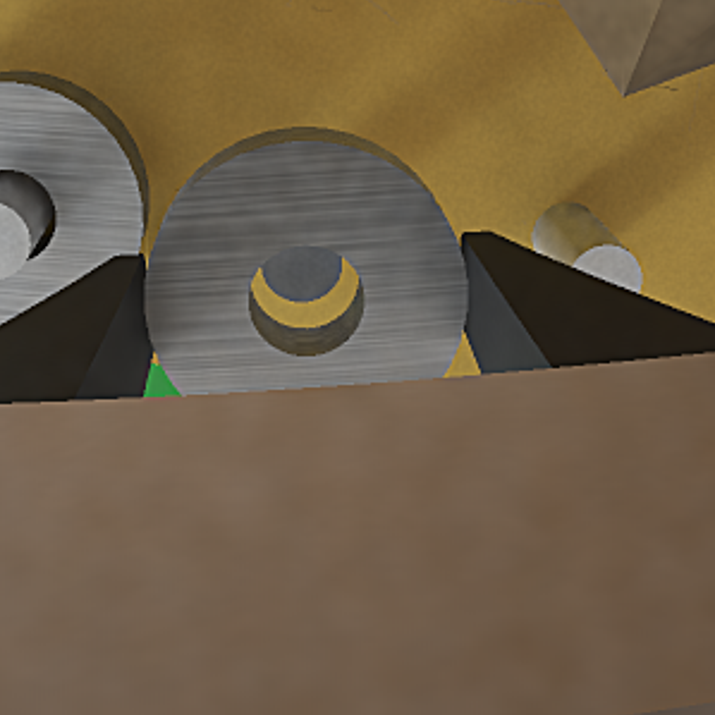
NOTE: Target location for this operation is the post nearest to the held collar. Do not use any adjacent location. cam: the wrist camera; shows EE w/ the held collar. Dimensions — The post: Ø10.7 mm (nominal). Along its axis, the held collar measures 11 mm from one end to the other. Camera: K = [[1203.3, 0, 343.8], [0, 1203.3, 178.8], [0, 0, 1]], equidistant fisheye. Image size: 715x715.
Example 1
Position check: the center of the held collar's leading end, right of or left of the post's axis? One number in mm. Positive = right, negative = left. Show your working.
Leading end at (304, 276), post at (301, 264)
Gap along the axis ≈ 6.0 mm
Pushed straight on, it lands at (303, 262)
Its miss has a component of 1.6 px right
Scale that way ≈ 7.65 px/mm
Offset = 1.6 / 7.65 = 0.2 mm
Final answer: 0.2

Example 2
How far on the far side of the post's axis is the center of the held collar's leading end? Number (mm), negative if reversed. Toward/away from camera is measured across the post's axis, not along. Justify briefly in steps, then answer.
Leading end at (304, 276), post at (301, 264)
Gap along the axis ≈ 6.0 mm
Pushed straight on, it lands at (303, 262)
Its miss has a component of 2.0 px toward the camera
Scale that way ≈ 7.26 px/mm
Offset = 2.0 / 7.26 = 0.3 mm
Final answer: -0.3
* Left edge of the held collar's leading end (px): (154, 290)
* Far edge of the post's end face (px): (305, 302)
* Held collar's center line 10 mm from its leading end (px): (306, 300)
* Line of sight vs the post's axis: 18°
